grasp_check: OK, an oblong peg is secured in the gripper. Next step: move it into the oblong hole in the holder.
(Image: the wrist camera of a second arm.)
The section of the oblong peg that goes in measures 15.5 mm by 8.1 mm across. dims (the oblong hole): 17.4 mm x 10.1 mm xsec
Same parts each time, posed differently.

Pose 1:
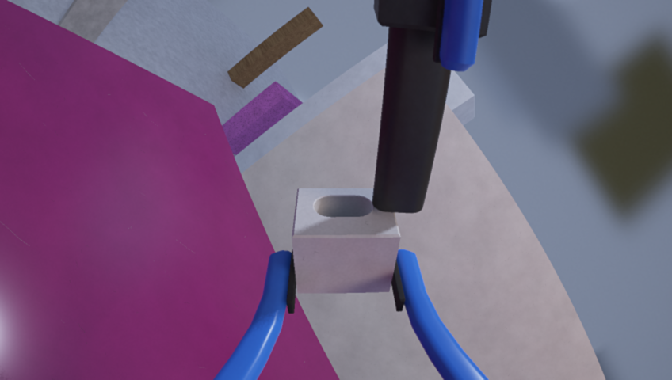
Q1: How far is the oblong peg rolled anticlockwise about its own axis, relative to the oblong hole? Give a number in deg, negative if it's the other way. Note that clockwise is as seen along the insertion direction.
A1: -5.3

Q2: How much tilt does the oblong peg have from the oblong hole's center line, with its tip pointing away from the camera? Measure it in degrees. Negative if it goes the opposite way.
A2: +3.1

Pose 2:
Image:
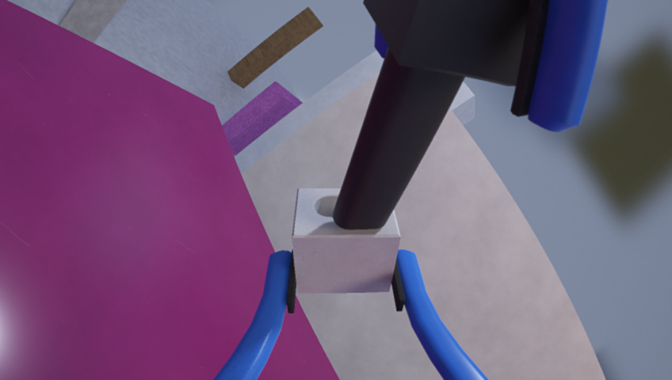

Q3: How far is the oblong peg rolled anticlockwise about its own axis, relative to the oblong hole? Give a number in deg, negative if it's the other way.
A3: +8.8

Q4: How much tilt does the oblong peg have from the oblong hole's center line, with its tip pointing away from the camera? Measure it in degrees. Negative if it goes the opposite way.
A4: +15.1

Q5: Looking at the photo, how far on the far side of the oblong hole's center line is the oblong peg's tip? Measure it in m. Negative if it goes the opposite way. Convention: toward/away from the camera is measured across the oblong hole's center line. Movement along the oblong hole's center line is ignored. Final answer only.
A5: -0.0076

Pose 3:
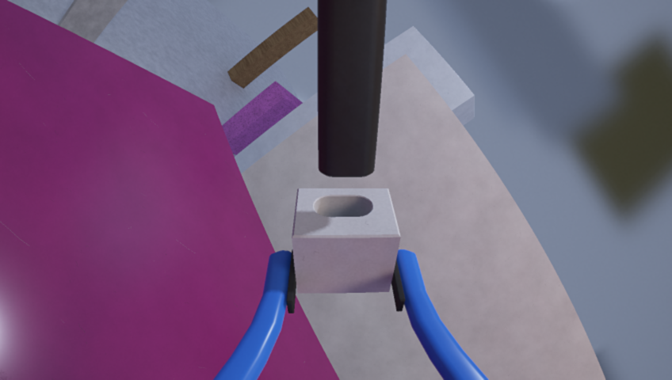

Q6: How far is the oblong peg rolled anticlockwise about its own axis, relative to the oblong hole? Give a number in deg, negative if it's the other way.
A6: 0.0

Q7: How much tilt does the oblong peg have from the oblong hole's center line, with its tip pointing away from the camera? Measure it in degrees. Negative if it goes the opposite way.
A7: 0.0

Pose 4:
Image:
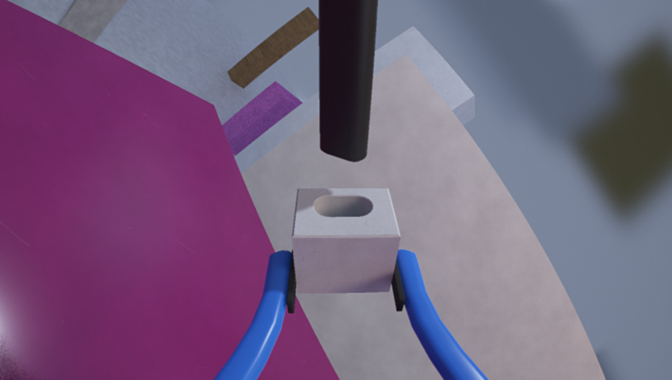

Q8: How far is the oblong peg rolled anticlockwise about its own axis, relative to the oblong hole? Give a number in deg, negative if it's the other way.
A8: -30.2

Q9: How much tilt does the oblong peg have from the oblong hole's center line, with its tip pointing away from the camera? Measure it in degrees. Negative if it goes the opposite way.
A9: +4.8

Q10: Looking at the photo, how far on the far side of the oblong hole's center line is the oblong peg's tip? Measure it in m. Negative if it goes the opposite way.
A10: +0.0132

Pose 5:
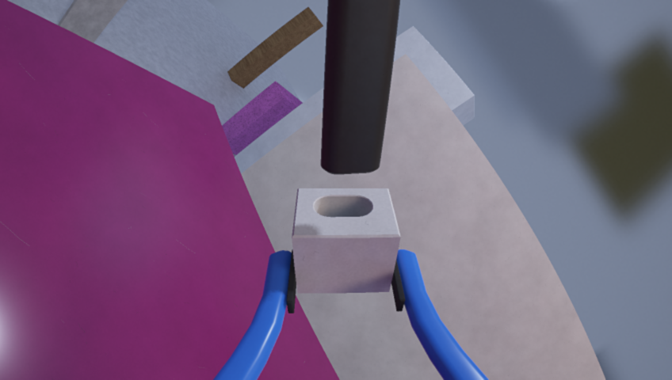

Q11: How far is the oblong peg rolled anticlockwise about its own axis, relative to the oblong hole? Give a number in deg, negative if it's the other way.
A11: +9.3

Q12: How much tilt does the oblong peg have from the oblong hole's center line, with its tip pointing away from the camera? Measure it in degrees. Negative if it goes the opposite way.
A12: -0.5

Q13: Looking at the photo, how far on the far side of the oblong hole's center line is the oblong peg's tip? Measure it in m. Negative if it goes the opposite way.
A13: -0.0044

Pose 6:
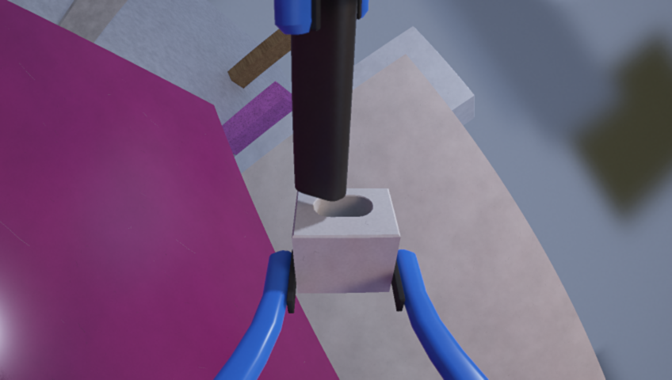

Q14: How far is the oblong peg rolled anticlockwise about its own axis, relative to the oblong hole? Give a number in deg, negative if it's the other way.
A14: -24.3

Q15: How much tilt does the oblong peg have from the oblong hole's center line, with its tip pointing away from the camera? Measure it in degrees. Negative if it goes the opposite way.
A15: -0.3

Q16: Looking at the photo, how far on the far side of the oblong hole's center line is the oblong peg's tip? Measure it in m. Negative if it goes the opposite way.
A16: +0.0002

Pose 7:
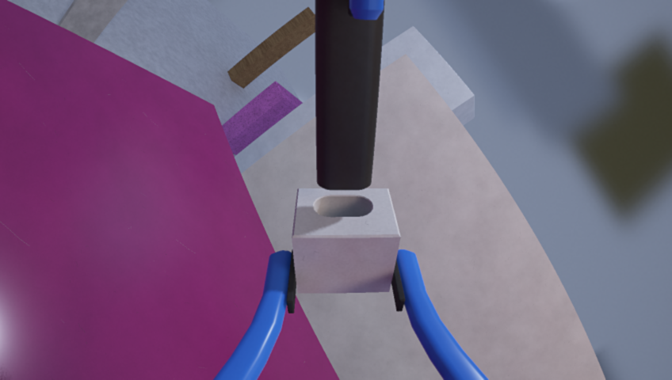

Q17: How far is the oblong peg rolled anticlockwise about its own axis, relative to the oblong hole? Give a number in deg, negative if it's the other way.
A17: 0.0

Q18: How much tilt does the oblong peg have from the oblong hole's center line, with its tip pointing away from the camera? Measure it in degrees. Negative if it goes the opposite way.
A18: 0.0

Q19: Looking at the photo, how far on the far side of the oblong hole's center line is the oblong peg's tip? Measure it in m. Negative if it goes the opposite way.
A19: 0.0000

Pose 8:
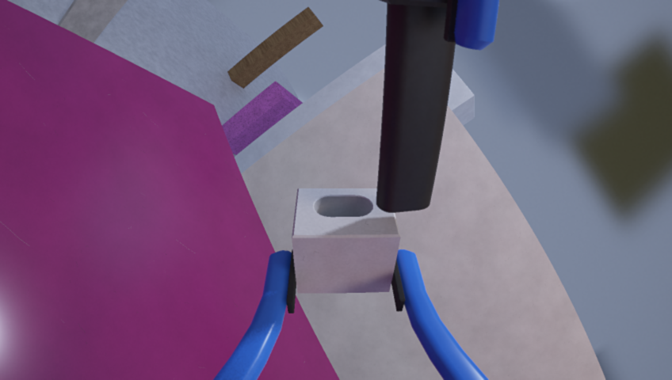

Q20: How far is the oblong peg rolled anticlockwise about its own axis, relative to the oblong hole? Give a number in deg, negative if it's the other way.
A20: +5.5

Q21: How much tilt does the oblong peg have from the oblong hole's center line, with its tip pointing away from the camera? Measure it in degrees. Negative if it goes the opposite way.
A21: +1.7

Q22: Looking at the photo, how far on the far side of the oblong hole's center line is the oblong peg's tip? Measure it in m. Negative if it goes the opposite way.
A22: -0.0035
